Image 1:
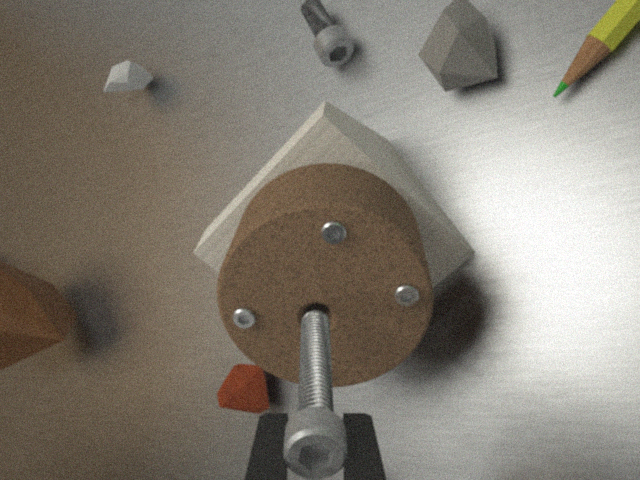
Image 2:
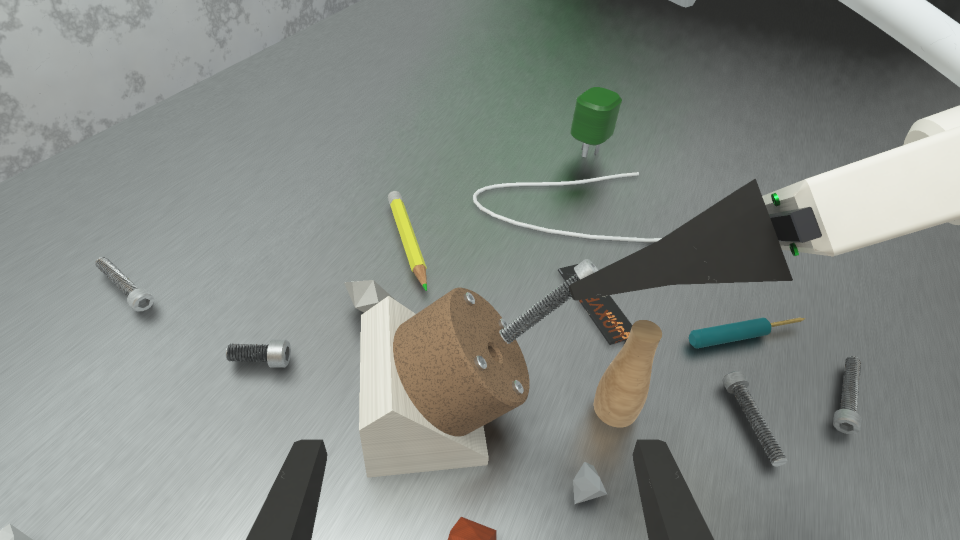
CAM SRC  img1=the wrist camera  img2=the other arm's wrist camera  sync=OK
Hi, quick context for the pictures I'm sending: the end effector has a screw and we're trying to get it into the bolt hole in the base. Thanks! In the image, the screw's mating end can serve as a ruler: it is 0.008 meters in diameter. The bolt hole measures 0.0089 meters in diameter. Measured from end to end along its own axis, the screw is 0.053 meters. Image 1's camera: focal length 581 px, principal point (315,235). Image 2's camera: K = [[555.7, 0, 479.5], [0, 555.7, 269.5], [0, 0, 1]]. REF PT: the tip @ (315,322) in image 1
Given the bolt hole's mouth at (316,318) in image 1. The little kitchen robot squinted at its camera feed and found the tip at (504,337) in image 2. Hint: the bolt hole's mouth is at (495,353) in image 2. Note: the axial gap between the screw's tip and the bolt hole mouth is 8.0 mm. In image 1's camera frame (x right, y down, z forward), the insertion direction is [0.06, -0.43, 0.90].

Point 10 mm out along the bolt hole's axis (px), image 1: (314,338)
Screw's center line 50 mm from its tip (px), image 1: (315,447)
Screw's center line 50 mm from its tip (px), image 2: (590,272)
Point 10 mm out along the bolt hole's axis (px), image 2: (512,342)
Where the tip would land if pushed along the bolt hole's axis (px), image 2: (491,345)
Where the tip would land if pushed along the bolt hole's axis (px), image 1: (317,306)
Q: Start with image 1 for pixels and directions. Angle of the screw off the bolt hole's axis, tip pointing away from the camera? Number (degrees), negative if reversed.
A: 5
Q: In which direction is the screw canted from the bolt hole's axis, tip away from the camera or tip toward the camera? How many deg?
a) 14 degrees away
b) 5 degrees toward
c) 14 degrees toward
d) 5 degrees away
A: d
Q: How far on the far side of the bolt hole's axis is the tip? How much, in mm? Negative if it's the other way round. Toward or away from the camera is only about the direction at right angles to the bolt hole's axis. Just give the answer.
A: -4.1
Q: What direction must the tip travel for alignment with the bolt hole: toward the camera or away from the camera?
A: Away
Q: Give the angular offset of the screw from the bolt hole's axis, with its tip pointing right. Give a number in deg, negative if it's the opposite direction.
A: -3
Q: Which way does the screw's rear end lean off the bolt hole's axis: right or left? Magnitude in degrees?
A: Right, 3 degrees
